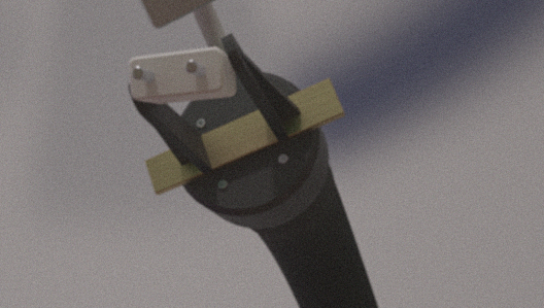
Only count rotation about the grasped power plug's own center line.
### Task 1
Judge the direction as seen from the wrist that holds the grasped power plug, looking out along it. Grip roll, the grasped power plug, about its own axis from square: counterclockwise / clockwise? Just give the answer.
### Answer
counterclockwise
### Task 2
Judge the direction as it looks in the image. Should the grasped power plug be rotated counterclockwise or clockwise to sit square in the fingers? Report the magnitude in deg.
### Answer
19° counterclockwise
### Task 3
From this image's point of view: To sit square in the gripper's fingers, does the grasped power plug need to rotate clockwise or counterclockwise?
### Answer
counterclockwise
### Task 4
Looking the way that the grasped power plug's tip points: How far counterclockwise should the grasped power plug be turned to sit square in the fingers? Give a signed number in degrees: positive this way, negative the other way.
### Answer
-19
